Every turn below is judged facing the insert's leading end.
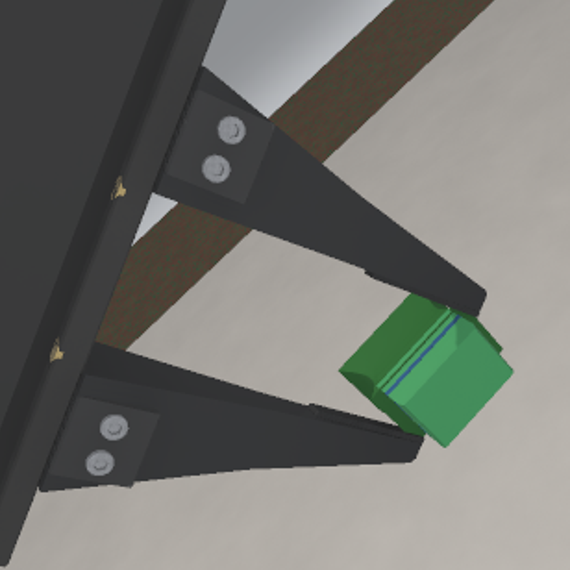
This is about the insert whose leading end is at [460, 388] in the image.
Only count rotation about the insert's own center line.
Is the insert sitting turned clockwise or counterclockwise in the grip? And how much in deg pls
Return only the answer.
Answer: Clockwise, 23°
